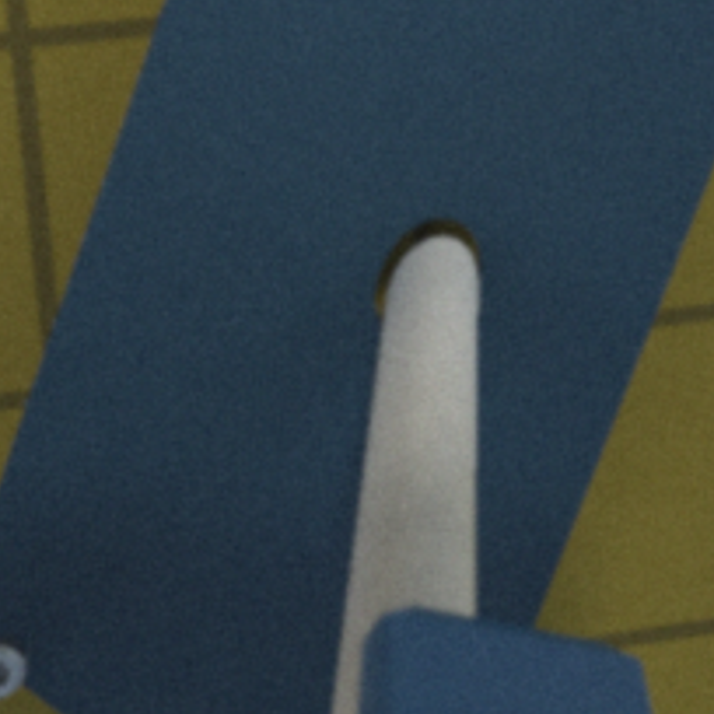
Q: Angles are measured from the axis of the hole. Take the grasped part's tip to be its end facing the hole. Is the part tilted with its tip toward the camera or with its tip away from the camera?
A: It's tilted 5° with its tip away from the camera.
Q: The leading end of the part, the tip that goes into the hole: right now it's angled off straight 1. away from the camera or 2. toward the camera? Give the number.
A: 1
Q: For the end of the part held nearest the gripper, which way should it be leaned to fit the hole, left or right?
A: right
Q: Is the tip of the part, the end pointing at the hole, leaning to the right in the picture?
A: Yes
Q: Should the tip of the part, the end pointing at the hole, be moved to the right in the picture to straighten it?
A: No
